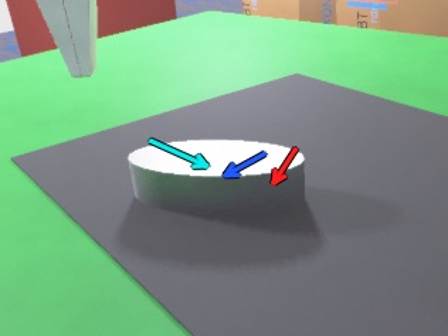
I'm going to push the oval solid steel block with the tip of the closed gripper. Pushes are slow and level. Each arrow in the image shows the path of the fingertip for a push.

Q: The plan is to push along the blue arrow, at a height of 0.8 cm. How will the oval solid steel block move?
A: It slides along with almost no turn.
